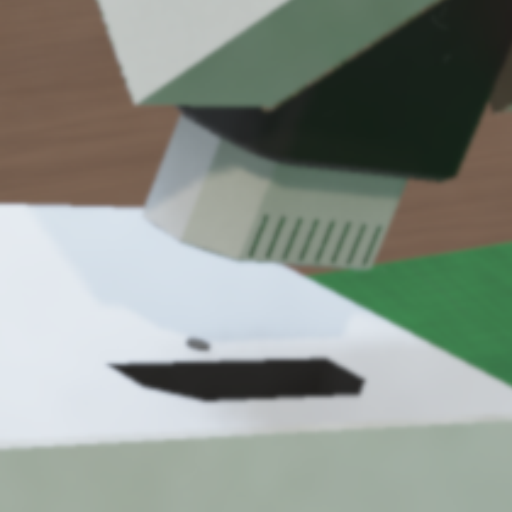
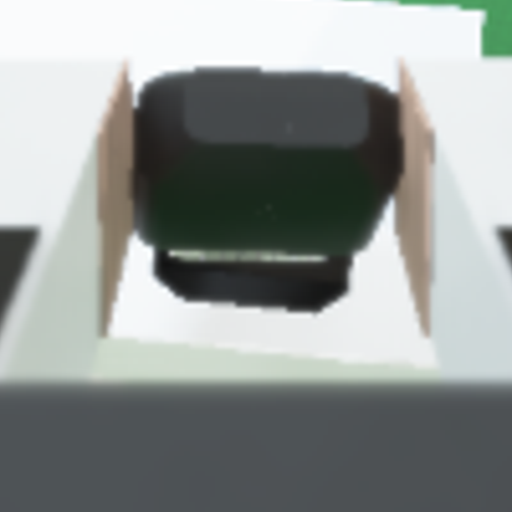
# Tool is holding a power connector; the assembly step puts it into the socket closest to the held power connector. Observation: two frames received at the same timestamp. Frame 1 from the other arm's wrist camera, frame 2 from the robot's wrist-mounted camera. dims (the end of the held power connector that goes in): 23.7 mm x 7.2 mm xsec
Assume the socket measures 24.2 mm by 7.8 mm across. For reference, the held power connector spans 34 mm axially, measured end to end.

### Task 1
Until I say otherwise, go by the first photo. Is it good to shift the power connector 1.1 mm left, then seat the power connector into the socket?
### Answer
No. That move goes the wrong way. Swing the power connector's back end 7° left, pivoting on its leading end. Twist it 6° clockwise, as seen from its back end. Shift the power connector 1.1 mm right. Then guide it straight in.
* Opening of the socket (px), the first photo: x=251, y=379
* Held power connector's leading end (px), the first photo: x=272, y=246
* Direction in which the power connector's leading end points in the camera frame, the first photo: [-0.34, 0.91, 0.25]
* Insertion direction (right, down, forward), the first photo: [-0.23, 0.94, 0.24]
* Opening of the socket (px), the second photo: x=250, y=276
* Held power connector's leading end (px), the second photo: x=247, y=229
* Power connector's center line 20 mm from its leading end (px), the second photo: x=262, y=163
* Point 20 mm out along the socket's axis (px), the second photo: x=251, y=201
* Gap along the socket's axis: 10.7 mm
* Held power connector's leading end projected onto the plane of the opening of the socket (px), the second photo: x=247, y=267
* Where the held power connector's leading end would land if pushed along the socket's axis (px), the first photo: x=238, y=374
